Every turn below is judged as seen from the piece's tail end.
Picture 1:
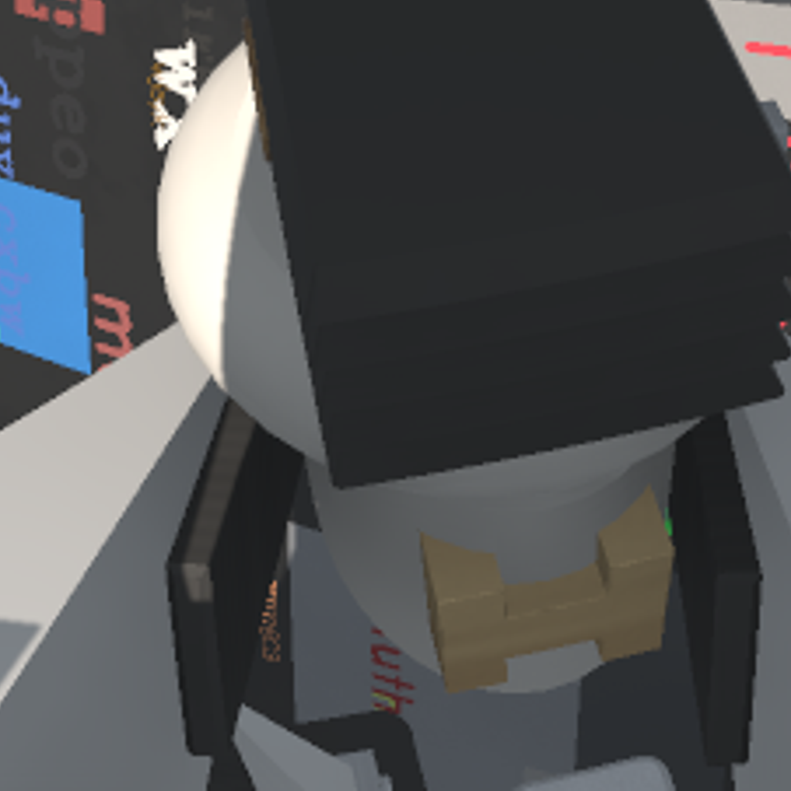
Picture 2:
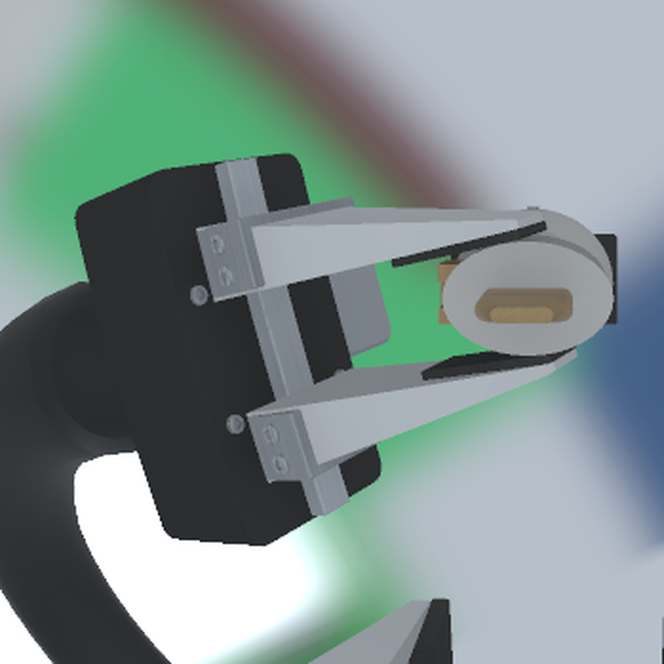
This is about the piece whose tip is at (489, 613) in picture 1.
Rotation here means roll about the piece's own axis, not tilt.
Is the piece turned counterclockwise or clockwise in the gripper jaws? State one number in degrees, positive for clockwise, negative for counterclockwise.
-14
